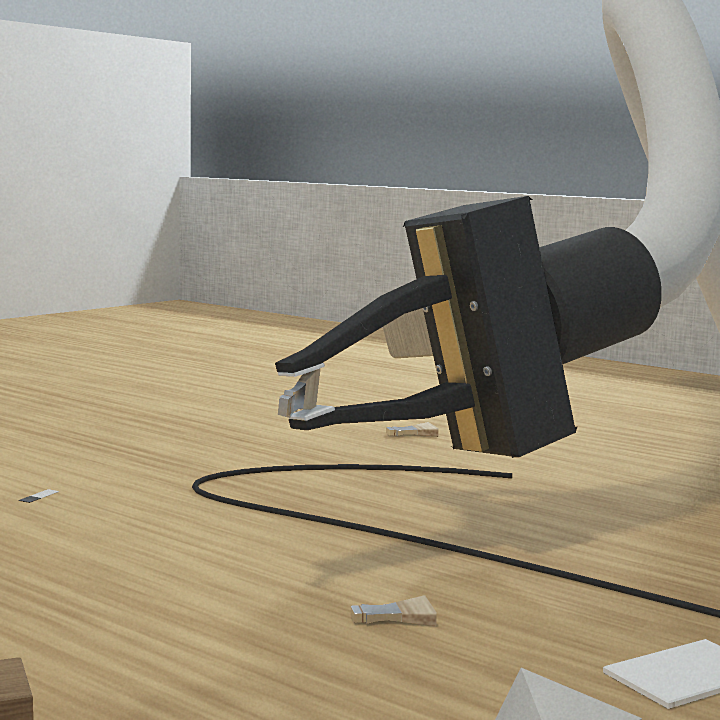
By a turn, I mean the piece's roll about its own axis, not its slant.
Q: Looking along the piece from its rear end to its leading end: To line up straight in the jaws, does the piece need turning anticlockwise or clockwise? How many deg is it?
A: 20.7 degrees clockwise
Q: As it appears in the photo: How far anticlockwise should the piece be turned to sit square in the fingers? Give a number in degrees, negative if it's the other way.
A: 20.7
